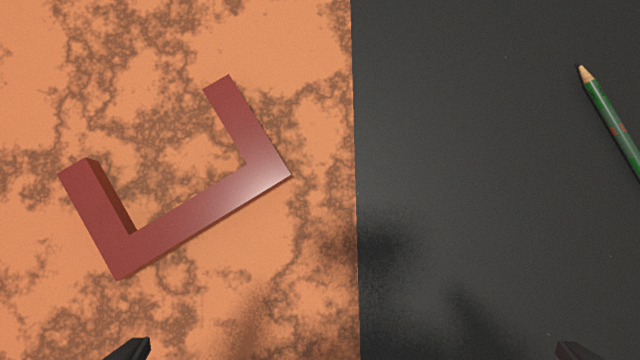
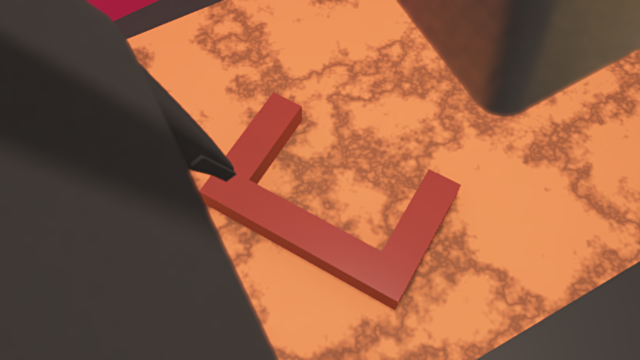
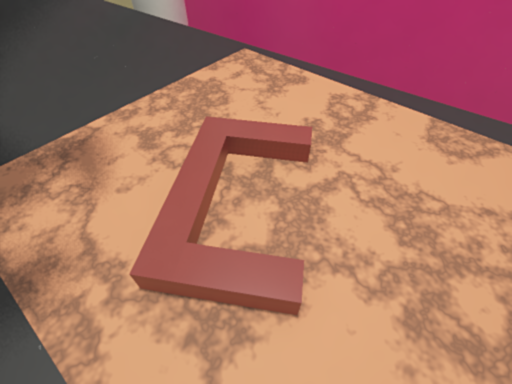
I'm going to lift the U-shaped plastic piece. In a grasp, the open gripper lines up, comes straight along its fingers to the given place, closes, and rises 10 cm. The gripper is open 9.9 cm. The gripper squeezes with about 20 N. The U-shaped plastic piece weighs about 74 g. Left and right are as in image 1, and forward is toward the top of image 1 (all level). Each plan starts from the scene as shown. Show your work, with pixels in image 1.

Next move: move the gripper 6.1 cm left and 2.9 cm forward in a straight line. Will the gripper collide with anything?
Path of the gripper's tip: (354, 344) to (110, 227)
Height above the table: 17.3 cm to 17.3 cm
Nothing is in the way.
Answer: No

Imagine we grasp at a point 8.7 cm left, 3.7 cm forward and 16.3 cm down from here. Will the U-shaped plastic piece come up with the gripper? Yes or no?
Open fingertips: (120, 214) and (272, 215)
Their height above the table: 1.0 cm
Way in: a finger hits the U-shaped plastic piece at (113, 221).
Answer: No

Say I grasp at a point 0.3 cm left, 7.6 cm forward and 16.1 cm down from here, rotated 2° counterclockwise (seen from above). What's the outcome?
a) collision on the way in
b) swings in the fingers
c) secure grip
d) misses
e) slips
Open fingertips: (249, 158) and (399, 154)
Their height above the table: 1.1 cm
Way in: a finger hits the U-shaped plastic piece at (246, 163).
Answer: a

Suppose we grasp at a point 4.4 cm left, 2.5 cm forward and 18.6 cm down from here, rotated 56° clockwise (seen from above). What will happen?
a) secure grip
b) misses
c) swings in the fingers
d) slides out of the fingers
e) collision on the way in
Open fingertips: (229, 174) and (304, 293)
Their height above the table: -1.4 cm
Way in: a finger hits the table at (214, 177).
Answer: e

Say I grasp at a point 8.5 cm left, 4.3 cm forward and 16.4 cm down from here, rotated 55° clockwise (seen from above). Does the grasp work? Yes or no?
Open fingertips: (159, 144) and (240, 269)
Their height above the table: 0.8 cm
Way in: clear.
The fingers overlap it by 1.0 cm from their tips.
Width at the pads: 2.0 cm
Once gripped, the pads press on it head-on.
Weight: about 74 g
Center of mass: (186, 189)
The pads can hold that.
Answer: Yes
